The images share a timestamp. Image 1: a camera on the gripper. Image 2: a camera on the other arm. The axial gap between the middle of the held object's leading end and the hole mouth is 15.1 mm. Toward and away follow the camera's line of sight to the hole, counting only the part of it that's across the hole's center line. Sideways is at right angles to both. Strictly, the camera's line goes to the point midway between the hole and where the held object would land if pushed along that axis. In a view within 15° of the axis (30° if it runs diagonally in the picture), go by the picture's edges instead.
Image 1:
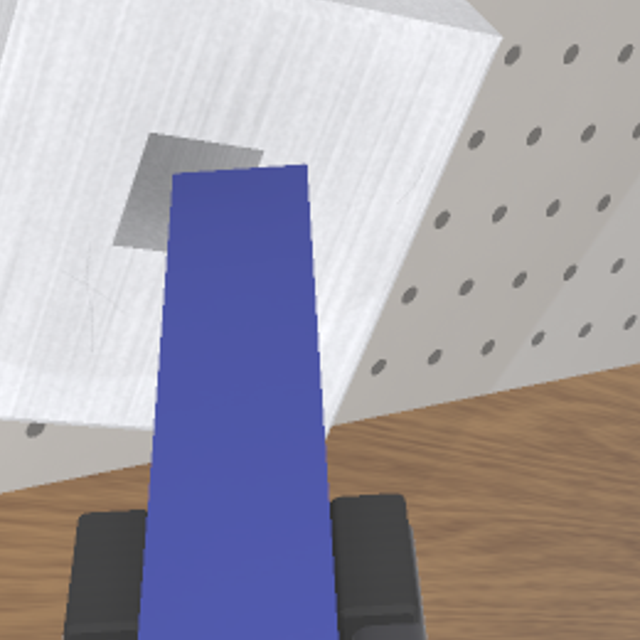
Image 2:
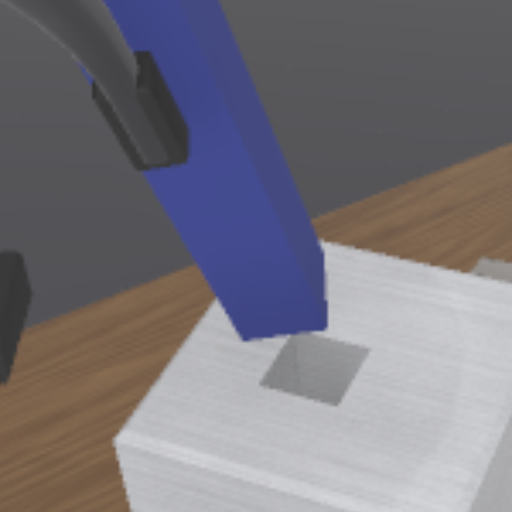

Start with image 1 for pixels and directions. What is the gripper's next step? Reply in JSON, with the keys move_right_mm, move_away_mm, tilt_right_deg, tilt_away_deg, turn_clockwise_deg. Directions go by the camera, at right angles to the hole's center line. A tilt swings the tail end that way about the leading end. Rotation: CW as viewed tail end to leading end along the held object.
{"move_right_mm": -3.5, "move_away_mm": 3.2, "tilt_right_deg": 15, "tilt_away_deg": 16, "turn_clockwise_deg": 24}
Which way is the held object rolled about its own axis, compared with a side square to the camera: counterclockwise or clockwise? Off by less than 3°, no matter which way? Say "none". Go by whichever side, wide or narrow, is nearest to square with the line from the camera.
counterclockwise
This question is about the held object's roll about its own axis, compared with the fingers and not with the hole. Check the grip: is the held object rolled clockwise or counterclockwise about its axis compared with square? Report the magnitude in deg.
0°
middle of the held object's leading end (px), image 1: (245, 229)
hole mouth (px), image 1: (188, 198)
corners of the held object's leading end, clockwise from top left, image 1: (172, 173), (307, 163), (314, 284), (185, 293)
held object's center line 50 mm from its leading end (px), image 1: (245, 477)
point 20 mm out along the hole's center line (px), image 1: (246, 289)
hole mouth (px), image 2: (315, 366)
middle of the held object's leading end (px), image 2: (283, 296)
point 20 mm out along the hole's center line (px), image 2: (306, 281)
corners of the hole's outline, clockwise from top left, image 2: (294, 329), (371, 348), (337, 406), (258, 385)
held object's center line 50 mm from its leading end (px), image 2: (200, 129)
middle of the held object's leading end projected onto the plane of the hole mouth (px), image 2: (291, 360)
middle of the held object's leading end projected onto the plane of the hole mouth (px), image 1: (200, 163)
